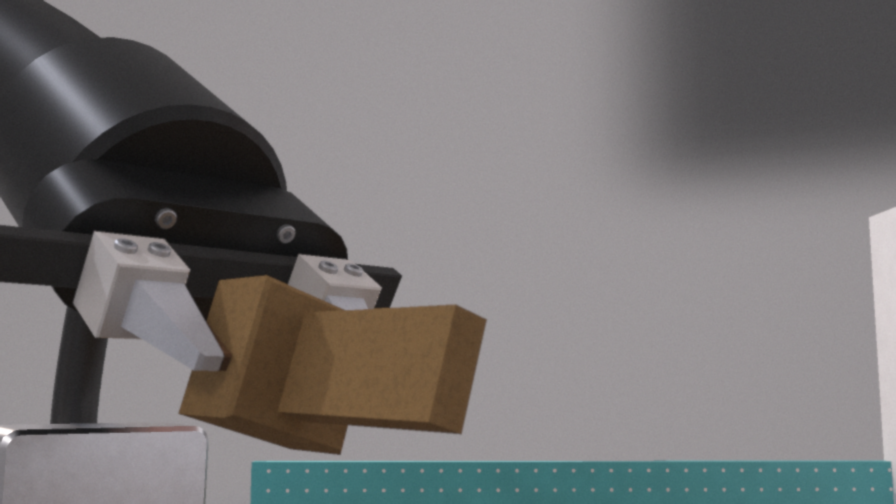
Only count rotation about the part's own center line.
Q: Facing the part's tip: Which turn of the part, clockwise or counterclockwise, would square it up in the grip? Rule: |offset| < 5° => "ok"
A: Counterclockwise
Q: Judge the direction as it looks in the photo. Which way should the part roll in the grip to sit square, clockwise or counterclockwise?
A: Counterclockwise
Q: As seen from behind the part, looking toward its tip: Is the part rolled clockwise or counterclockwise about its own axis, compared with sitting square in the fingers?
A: Counterclockwise
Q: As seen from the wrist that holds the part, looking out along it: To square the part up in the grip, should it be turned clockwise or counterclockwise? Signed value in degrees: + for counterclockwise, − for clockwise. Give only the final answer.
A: -16
